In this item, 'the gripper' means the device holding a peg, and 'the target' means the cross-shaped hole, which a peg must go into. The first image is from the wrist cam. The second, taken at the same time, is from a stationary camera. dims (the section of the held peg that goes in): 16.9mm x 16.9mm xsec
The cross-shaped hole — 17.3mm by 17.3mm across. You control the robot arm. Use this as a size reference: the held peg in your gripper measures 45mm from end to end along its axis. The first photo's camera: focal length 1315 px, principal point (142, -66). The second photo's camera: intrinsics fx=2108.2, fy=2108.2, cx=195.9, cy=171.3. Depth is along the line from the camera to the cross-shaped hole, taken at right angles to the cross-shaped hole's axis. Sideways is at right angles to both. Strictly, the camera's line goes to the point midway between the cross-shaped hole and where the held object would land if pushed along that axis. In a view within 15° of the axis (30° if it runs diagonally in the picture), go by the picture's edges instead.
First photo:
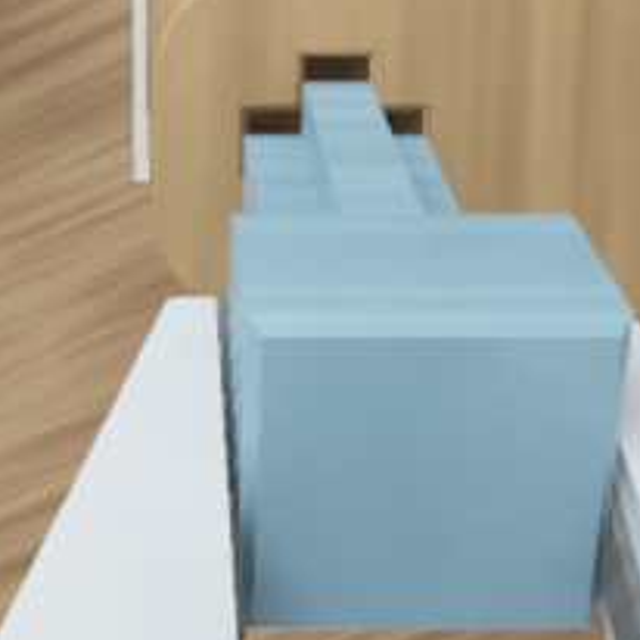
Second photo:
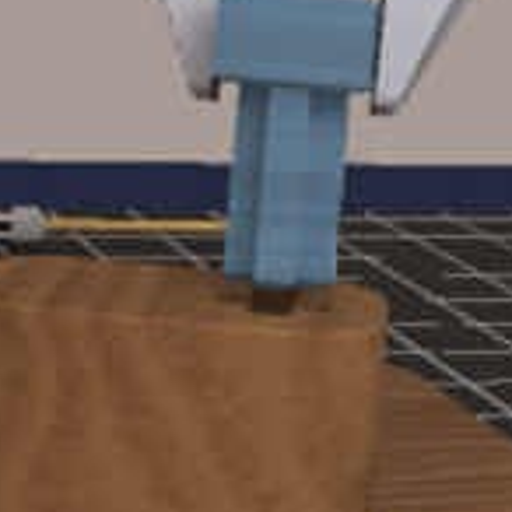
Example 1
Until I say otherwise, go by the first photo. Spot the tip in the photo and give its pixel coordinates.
(331, 160)

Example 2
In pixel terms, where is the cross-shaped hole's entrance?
(335, 144)

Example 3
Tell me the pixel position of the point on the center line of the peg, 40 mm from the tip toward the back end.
(413, 433)

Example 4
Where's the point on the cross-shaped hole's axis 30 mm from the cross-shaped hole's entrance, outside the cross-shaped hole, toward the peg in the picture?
(395, 285)

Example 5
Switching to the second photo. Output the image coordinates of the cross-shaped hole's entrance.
(271, 300)

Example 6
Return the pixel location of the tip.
(278, 283)

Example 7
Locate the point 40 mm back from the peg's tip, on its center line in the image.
(300, 27)

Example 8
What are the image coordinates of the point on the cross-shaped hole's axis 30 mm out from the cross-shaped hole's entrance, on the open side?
(284, 111)

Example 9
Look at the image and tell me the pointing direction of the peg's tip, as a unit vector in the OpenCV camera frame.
[-0.08, 0.99, 0.08]

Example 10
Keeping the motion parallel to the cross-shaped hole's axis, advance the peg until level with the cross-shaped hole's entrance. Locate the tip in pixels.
(276, 300)

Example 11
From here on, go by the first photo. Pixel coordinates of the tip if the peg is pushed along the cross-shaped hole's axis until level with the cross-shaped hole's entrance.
(327, 149)

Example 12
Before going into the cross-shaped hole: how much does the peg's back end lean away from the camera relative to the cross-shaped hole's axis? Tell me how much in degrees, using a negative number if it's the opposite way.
4.9

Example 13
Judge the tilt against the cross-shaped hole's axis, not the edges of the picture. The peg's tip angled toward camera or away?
toward

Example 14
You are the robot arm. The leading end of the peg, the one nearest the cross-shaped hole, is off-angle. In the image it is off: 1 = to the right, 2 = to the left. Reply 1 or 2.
1

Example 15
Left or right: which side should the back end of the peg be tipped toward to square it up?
Right

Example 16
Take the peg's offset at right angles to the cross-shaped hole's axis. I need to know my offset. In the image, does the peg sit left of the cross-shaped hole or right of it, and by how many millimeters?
Left of it, 0.9 mm

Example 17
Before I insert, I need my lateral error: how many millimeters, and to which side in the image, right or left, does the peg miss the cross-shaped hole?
0.9 mm, left

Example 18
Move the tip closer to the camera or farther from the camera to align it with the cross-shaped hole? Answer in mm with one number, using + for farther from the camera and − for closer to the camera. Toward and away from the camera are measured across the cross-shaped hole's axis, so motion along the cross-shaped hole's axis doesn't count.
-0.2
